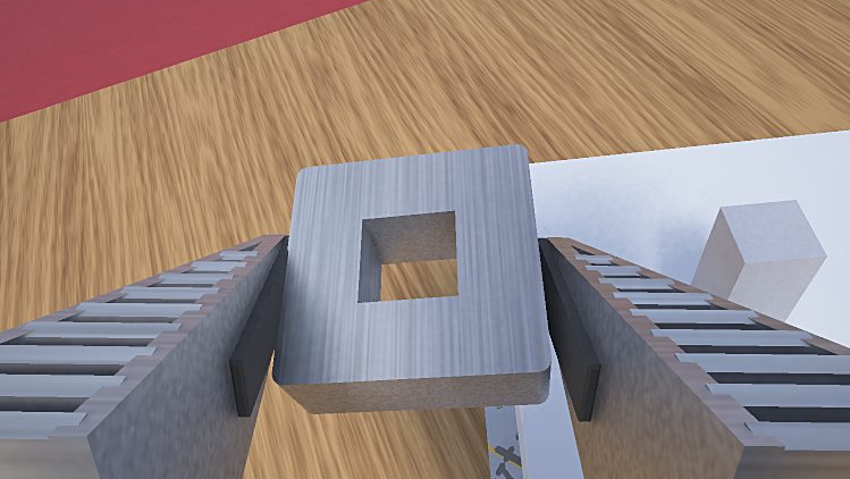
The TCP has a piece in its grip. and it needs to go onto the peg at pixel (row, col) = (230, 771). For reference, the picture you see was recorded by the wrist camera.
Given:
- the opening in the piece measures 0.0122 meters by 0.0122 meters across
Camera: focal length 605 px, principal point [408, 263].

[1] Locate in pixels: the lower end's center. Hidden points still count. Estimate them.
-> [422, 298]
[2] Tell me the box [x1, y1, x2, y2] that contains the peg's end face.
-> [720, 199, 827, 263]
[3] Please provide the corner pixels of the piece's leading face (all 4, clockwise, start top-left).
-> [322, 215], [527, 196], [550, 404], [303, 415]
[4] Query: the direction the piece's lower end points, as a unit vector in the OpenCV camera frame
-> [0.18, 0.50, 0.85]
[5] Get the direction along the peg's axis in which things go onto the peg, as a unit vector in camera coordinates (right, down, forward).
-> [0.14, 0.61, 0.78]
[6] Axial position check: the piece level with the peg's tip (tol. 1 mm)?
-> No
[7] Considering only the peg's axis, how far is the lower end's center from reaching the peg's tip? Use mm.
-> 6 mm
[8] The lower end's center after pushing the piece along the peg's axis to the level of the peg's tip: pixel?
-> [427, 322]
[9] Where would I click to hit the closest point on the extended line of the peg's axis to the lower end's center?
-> [785, 202]
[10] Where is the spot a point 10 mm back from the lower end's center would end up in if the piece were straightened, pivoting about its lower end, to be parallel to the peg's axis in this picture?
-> [413, 254]
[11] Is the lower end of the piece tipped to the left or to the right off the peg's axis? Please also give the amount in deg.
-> Left, 0.4°
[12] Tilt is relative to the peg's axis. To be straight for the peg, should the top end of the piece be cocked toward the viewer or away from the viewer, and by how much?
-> Away from the viewer, 8.0°
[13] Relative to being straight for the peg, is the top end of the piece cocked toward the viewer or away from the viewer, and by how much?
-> Toward the viewer, 8.0°
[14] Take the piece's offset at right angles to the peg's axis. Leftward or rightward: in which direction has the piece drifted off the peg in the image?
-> Leftward
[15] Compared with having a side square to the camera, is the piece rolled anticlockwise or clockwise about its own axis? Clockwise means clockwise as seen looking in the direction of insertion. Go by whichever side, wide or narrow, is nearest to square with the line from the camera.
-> Clockwise
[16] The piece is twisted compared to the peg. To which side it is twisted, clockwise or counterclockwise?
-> Clockwise
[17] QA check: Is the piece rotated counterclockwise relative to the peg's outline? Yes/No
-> No
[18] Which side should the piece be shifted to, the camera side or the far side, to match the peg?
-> The far side, 28 mm.
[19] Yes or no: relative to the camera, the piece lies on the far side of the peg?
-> No
